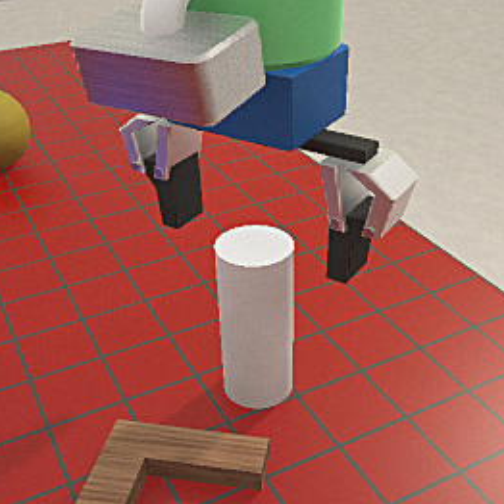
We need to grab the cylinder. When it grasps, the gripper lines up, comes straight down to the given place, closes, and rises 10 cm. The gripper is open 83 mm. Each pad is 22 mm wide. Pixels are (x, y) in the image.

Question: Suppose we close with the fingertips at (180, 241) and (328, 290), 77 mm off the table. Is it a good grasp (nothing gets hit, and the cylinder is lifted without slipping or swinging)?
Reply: Yes.
